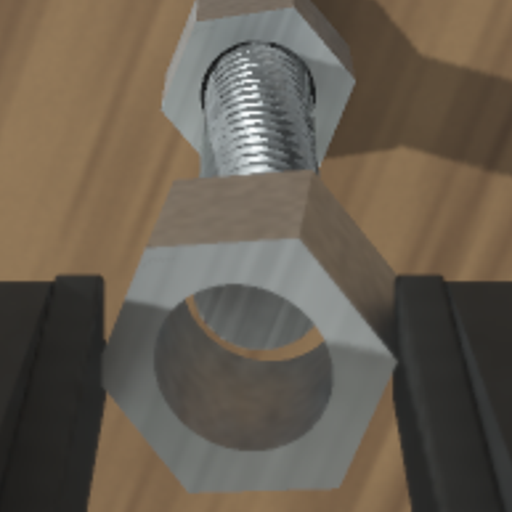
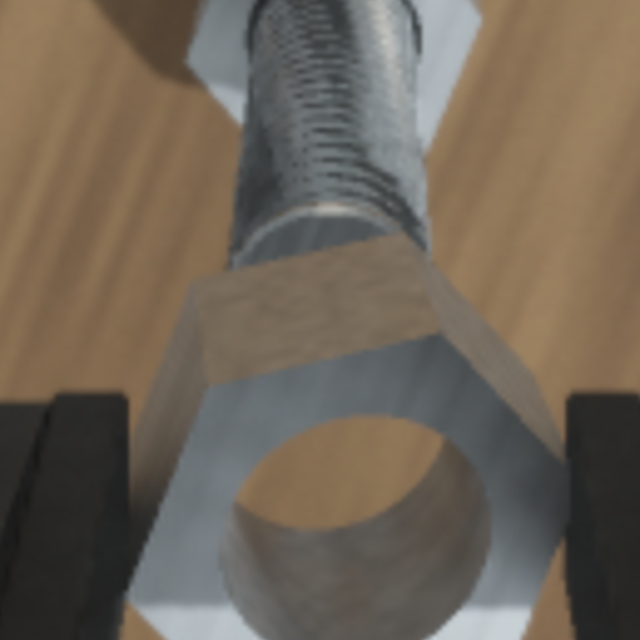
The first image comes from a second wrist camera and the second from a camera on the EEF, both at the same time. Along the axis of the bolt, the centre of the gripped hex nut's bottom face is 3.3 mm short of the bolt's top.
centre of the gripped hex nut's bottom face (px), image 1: [262, 285]
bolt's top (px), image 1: [261, 289]
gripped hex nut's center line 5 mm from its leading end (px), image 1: [248, 344]
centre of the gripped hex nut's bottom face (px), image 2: [327, 416]
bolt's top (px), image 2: [329, 305]
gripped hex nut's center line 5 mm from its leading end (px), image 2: [349, 506]
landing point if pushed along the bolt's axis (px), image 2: [328, 364]
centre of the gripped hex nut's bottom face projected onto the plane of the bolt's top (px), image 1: [261, 251]

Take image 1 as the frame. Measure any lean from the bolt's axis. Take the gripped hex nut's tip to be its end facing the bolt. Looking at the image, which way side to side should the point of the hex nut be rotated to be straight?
Left

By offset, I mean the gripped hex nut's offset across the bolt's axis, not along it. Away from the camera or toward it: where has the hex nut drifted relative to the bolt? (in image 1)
Toward it

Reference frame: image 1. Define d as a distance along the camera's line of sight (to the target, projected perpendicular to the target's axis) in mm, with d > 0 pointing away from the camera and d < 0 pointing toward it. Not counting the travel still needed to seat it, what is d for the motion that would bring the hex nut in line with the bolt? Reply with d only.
2.3
